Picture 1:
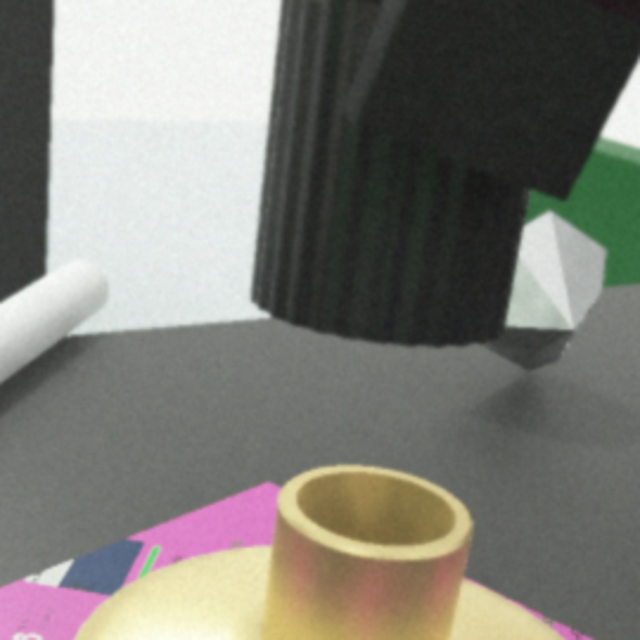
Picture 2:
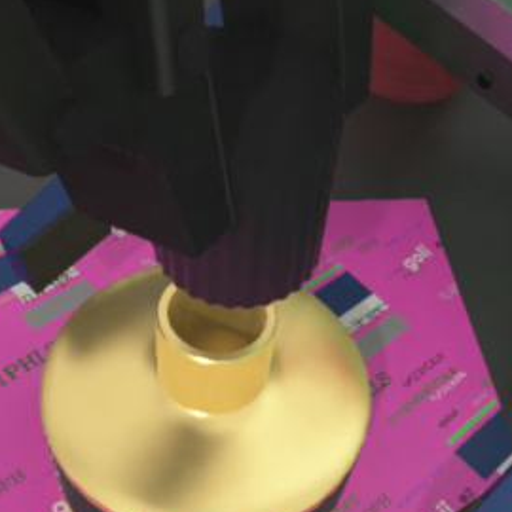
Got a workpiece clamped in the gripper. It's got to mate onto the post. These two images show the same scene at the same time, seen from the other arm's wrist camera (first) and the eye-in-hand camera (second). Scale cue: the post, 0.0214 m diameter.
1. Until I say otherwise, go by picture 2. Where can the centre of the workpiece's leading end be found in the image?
(238, 240)
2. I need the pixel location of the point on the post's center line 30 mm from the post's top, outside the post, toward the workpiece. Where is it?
(227, 188)
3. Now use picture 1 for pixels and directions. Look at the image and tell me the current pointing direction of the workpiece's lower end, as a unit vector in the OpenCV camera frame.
[-0.11, 0.92, 0.38]
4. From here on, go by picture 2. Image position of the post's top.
(217, 312)
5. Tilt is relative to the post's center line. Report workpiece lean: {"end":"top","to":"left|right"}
{"end":"top","to":"left"}
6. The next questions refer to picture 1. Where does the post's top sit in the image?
(375, 506)
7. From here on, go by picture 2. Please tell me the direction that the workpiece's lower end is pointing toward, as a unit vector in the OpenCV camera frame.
[-0.16, 0.50, 0.85]
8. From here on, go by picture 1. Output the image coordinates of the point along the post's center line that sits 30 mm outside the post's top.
(421, 233)
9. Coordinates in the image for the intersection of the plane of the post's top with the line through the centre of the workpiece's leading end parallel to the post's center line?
(347, 502)
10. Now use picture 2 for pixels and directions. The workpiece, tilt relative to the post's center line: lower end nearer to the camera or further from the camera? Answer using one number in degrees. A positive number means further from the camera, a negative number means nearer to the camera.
3
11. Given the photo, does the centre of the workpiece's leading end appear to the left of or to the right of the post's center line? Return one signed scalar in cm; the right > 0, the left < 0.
0.22
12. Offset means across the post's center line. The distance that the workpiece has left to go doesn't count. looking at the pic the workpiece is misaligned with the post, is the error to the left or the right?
to the right
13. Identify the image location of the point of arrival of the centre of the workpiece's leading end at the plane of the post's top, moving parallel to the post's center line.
(229, 324)
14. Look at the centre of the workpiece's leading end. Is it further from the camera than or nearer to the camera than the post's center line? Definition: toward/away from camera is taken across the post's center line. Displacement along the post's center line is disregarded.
Nearer
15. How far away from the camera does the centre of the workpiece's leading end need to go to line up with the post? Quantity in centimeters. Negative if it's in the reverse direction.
0.22
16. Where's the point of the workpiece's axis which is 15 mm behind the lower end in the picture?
(240, 170)
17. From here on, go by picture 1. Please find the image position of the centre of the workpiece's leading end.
(376, 310)
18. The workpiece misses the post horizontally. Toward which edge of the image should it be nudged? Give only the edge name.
right
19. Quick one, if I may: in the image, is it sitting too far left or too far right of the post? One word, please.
left
